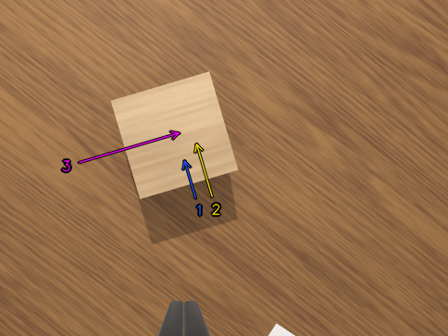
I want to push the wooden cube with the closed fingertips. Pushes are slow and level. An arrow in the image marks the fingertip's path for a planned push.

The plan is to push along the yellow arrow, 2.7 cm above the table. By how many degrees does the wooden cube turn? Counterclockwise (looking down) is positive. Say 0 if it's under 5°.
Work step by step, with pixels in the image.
The push goes from (212, 196) to (196, 144).
In the image, it goes mostly up.
The center of mass is at (175, 133).
The push's line passes right of the center of mass.
Pushing up, right of the center of mass, turns it counterclockwise.
Answer: 8
